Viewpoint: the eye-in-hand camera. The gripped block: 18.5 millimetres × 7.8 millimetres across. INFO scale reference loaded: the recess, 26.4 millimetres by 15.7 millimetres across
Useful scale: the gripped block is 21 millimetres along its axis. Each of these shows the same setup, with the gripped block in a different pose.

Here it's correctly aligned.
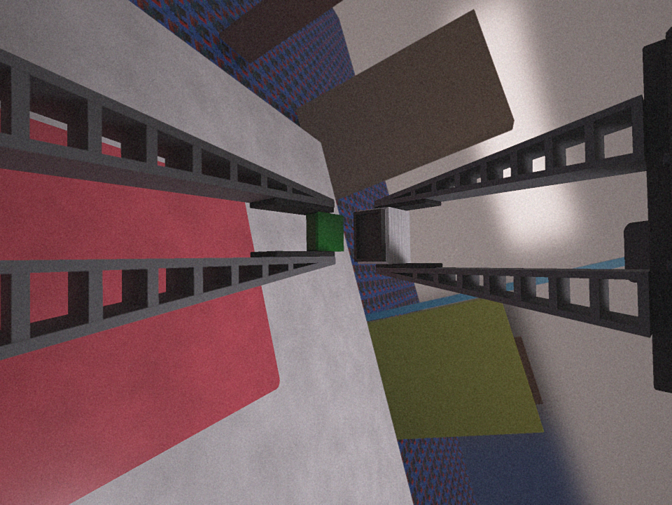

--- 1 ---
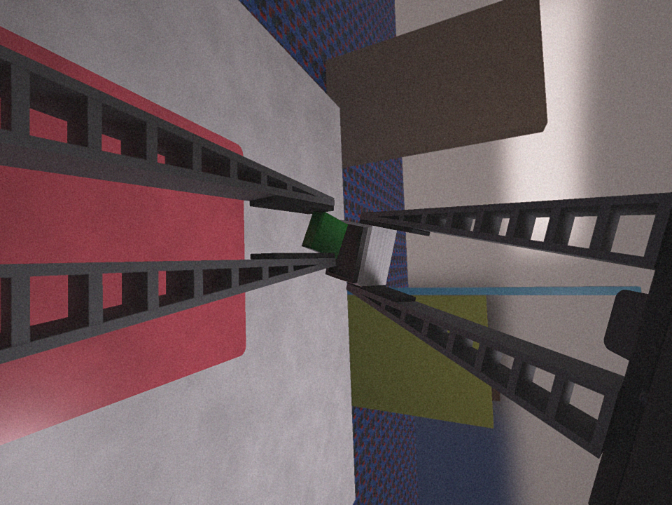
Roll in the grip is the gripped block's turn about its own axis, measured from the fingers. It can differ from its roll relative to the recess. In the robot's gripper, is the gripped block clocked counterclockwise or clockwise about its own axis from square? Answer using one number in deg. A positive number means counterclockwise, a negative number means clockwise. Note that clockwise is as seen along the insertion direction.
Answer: -14
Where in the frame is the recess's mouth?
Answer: (343, 251)
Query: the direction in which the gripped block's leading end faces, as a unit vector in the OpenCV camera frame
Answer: [0.57, 0.24, 0.78]
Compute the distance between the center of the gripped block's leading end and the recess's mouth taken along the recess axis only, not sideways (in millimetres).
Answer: 6 mm

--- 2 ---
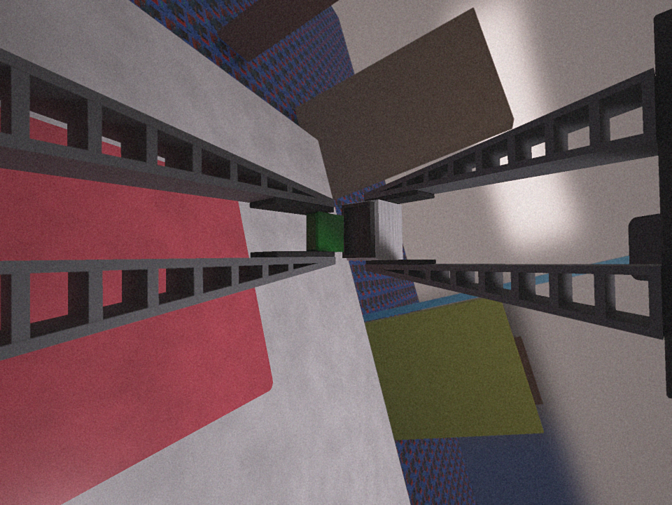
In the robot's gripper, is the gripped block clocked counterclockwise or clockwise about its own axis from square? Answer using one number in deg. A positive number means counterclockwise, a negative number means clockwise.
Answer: 0
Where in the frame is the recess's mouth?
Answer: (355, 230)
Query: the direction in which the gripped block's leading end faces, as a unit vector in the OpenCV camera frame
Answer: [0.63, 0.02, 0.77]
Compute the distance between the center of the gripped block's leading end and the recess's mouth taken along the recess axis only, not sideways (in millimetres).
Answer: 13 mm

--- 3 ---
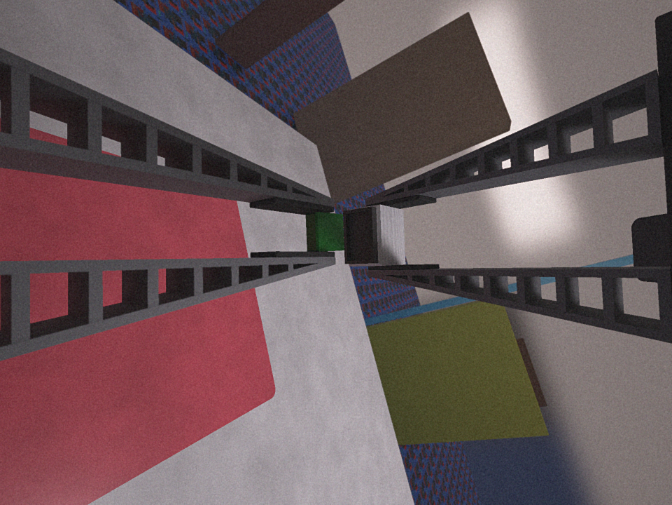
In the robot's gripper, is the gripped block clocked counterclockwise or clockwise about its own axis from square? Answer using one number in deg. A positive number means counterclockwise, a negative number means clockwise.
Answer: 0
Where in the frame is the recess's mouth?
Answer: (357, 236)
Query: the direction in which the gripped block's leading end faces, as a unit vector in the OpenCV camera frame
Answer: [0.63, -0.03, 0.77]
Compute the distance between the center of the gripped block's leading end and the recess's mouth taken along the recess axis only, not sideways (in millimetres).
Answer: 13 mm

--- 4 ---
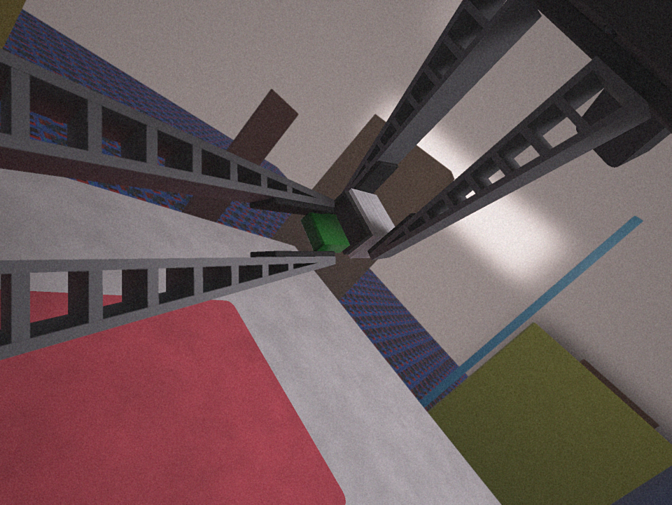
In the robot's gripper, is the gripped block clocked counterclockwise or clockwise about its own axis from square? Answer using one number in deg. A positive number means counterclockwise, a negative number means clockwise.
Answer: +29
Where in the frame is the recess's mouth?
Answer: (344, 222)
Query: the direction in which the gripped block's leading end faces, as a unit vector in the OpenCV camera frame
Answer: [0.63, 0.00, 0.77]
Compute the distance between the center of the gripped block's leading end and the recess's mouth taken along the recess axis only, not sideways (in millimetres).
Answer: 11 mm
